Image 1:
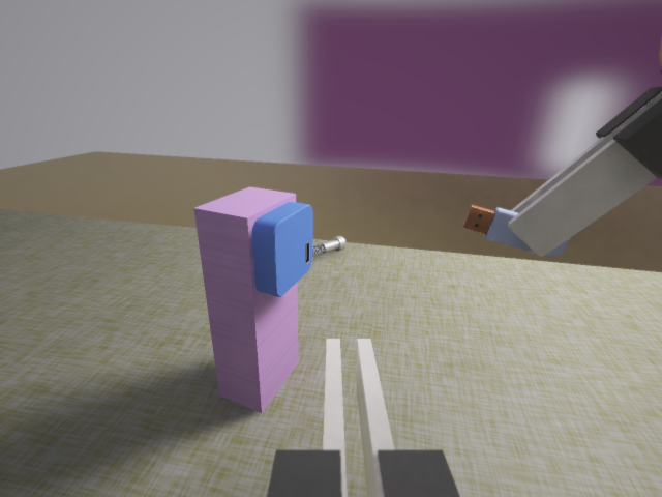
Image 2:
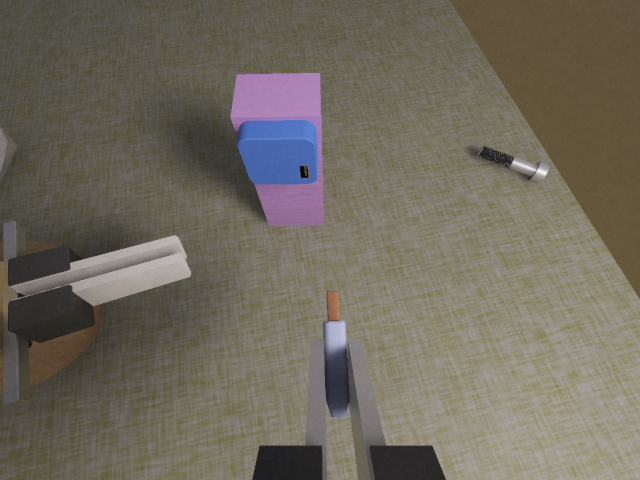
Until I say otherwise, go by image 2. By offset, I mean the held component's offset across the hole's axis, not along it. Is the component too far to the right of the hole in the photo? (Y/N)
Y
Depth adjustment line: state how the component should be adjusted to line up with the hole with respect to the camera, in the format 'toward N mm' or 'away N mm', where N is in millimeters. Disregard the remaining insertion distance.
away 33 mm
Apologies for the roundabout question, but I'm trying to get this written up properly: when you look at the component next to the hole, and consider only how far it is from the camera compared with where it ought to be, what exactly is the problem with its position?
It's too close to the camera
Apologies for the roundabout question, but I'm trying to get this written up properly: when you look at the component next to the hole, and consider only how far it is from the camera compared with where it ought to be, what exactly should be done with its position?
Move it farther from the camera
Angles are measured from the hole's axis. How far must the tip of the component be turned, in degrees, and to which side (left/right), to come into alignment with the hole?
2 degrees, right
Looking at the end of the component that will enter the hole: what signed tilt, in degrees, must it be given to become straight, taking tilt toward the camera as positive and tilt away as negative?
-9°
